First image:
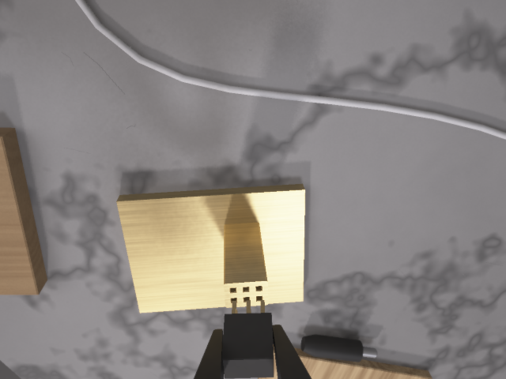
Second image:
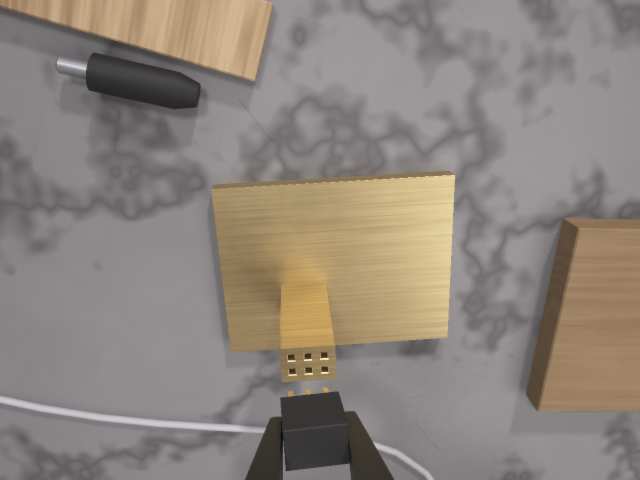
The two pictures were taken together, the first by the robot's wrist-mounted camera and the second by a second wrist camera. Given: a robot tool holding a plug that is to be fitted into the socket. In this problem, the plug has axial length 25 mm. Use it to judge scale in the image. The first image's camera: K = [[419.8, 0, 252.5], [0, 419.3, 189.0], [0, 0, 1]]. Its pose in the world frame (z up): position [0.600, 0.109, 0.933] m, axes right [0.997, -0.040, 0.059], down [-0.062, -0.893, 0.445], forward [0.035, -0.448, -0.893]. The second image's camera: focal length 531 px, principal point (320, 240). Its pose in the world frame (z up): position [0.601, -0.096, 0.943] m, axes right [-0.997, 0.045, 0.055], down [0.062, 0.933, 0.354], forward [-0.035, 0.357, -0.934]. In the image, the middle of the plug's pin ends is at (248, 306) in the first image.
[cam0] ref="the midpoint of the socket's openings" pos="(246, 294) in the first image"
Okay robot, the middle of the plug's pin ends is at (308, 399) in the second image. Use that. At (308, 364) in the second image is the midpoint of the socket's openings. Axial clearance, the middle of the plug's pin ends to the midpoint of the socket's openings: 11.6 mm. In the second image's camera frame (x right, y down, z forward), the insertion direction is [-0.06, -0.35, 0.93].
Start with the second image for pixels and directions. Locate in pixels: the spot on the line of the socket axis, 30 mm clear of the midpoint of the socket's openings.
(312, 430)
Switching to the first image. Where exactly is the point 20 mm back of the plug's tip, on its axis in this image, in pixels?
(248, 355)
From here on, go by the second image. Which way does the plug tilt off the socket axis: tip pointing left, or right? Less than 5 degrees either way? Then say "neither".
neither
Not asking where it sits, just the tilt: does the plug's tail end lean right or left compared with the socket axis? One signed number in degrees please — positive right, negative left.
3.4
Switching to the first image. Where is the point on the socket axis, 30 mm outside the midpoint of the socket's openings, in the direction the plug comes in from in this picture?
(250, 355)
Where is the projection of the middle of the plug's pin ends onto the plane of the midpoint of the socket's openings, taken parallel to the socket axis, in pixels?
(247, 285)
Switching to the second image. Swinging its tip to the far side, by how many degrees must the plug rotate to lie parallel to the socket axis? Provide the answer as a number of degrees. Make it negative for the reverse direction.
-9.7
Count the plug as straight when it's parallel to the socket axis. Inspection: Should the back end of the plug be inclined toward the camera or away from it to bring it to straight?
The back end should be inclined 9.7° away from the camera.
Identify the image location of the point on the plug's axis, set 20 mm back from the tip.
(315, 437)
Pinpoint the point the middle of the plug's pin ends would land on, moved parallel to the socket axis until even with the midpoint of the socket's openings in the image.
(307, 376)
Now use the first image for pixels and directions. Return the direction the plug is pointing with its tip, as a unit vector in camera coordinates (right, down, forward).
[0.00, -0.59, 0.81]
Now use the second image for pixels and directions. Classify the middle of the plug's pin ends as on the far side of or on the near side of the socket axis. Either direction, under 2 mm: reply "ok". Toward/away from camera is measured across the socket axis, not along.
Far side
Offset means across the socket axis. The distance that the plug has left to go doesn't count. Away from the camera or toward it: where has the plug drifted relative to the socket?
Away from it
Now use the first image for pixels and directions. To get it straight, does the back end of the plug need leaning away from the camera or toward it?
Toward the camera
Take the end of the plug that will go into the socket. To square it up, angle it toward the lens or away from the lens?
Away from the lens
